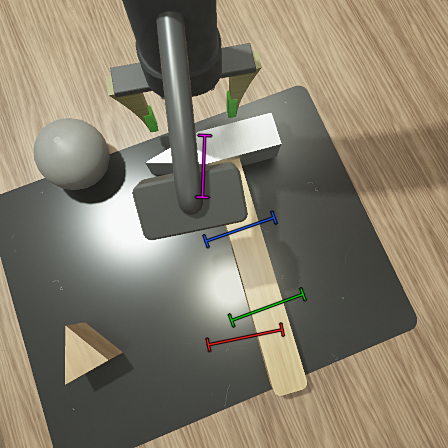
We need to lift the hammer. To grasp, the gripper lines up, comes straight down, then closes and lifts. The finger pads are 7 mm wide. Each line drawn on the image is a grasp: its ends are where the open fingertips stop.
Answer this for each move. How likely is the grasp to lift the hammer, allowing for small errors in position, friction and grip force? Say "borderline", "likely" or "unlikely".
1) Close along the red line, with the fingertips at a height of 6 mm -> unlikely
